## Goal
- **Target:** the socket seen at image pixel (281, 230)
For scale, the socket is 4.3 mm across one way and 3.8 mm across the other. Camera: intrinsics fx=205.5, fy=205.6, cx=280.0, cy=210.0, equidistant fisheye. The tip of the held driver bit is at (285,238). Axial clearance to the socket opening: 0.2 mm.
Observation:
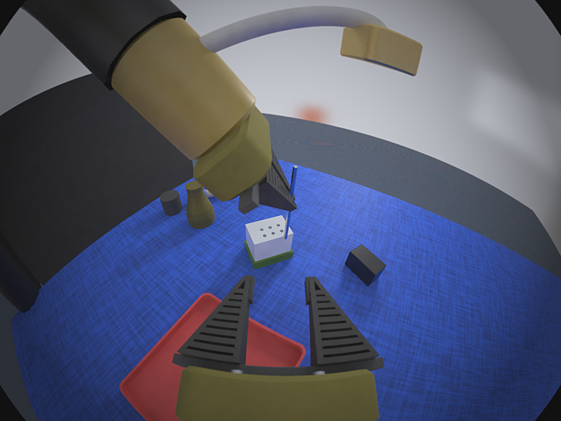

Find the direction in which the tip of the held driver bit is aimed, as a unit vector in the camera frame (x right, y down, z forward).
[-0.08, 0.77, 0.63]
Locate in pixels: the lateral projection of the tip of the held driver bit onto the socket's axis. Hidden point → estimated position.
(281,230)
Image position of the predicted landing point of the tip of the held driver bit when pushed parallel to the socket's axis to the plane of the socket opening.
(285,238)
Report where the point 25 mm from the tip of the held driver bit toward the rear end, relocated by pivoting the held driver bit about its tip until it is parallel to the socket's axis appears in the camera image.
(287,221)
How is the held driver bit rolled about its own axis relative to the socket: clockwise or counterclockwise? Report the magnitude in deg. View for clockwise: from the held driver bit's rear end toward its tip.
Hard to tell from this view: somewhere between 62° clockwise and 23° counterclockwise. A closer look or another angle would help.
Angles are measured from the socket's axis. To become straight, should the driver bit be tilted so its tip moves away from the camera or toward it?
It should be tilted so its tip moves away from the camera.
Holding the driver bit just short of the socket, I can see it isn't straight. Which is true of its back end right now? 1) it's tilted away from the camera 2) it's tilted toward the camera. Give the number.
1
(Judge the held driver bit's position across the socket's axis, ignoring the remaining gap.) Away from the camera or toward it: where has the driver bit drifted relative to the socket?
Toward it
